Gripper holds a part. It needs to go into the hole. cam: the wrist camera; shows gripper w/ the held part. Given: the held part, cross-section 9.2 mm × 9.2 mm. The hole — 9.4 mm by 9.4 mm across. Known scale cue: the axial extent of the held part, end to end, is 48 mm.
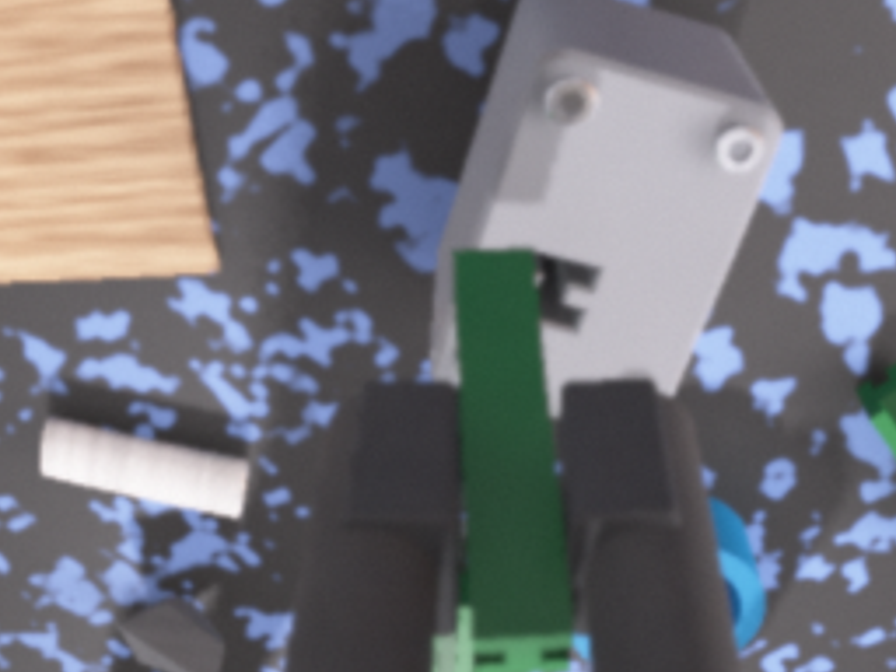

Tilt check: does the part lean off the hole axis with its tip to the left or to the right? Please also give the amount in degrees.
left, 1 degree
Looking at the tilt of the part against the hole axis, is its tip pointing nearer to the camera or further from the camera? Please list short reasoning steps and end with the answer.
If it were straight, the part would be seen about 29° from end-on
It's seen about 49° from end-on
Its back end leans 49 - 29 = 20° further from the camera, so its tip points nearer to the camera
Answer: nearer
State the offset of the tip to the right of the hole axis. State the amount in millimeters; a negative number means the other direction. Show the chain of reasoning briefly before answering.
Tip at [492, 274], hole at [551, 291]
Gap along the axis ≈ 7.8 mm
Pushed straight in, it lands at [491, 243]
Its miss has a component of 56.2 px to the left
Scale that way ≈ 8.1 px/mm
Offset = 56.2 / 8.1 = 6.9 mm
Answer: -6.9
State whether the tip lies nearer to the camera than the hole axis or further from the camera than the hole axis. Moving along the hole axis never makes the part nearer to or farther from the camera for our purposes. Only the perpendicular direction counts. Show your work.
Tip at [492, 274], hole at [551, 291]
Gap along the axis ≈ 7.8 mm
Pushed straight in, it lands at [491, 243]
Its miss has a component of 51.7 px nearer to the camera
Scale that way ≈ 7.06 px/mm
Offset = 51.7 / 7.06 = 7.3 mm
Answer: nearer
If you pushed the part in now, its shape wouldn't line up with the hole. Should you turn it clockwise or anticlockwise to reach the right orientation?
Turn it clockwise.
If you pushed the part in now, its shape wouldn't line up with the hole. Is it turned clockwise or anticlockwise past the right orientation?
It's turned anticlockwise past it.
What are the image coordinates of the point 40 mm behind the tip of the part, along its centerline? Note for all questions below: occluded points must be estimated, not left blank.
[516, 582]
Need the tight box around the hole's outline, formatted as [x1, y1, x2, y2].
[506, 250, 596, 330]
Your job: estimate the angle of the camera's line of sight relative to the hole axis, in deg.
30 degrees
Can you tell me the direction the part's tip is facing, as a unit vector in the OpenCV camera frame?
[-0.07, -0.61, 0.79]
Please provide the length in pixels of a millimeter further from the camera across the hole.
6.9
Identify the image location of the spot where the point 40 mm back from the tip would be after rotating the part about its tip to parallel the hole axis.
[498, 489]
